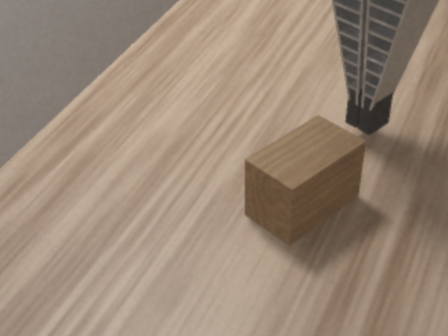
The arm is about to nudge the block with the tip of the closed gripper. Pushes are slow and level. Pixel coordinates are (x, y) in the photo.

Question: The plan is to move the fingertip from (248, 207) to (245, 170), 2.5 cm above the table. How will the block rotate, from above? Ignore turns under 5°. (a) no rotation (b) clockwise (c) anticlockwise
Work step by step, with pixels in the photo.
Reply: In the photo, it goes mostly up.
The center of mass is at (304, 178). Projected to the push's height, it's at (304, 169).
The push's line passes left of the center of mass.
Pushing up, left of the center of mass, turns it clockwise.
Answer: b
